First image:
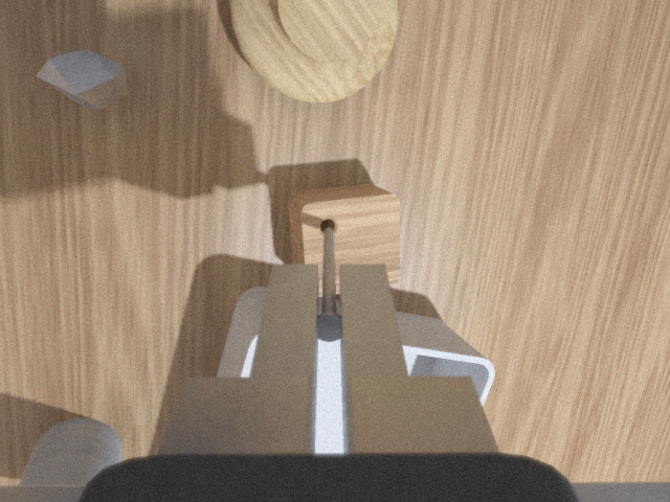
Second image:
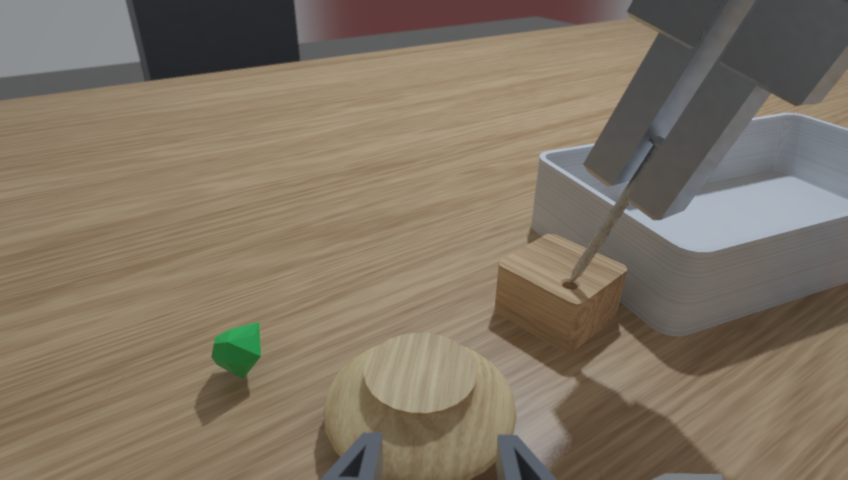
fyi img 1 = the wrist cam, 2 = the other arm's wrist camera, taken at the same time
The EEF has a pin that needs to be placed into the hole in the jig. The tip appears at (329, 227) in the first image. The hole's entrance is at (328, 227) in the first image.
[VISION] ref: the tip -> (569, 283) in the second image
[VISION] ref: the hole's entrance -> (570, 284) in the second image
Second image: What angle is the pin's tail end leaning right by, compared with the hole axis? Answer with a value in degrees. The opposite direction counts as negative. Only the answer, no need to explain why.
19

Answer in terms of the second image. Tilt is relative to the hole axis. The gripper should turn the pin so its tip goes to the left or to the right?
So the tip goes to the right.

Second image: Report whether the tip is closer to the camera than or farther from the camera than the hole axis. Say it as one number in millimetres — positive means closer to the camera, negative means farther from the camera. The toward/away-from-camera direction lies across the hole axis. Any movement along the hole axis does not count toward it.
0

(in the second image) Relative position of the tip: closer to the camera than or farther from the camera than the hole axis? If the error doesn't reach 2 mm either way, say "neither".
neither

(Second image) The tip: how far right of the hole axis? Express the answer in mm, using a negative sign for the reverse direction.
0

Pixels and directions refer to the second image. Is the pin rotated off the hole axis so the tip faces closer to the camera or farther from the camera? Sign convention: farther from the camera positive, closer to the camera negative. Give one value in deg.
0
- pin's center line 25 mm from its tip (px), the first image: (329, 262)
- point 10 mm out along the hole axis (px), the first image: (337, 234)
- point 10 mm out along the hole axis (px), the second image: (574, 260)
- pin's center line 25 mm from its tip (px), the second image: (606, 228)
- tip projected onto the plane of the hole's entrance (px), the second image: (569, 283)
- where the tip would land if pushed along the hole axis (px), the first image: (328, 227)

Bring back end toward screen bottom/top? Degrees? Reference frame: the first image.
Toward screen top, 10°
